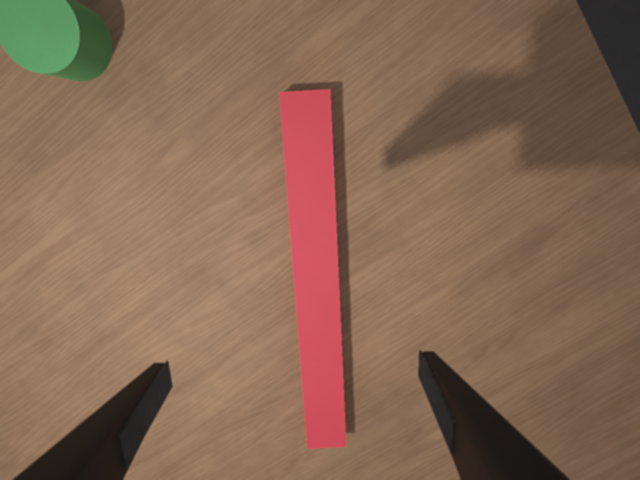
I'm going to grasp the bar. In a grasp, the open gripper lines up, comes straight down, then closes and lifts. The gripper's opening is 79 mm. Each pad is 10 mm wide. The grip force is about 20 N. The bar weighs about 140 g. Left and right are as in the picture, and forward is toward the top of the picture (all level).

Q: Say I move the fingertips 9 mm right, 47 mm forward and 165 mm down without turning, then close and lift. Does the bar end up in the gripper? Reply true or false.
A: true

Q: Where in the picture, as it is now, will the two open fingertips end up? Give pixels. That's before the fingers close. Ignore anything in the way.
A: (262, 172) and (376, 167)

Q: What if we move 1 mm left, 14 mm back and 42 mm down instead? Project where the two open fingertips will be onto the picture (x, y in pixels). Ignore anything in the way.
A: (207, 343) and (389, 335)

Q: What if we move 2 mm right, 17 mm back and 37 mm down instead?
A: (212, 355) and (397, 347)

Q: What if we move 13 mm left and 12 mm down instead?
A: (146, 353) and (373, 344)

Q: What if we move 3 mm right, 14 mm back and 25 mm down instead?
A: (205, 365) and (407, 356)
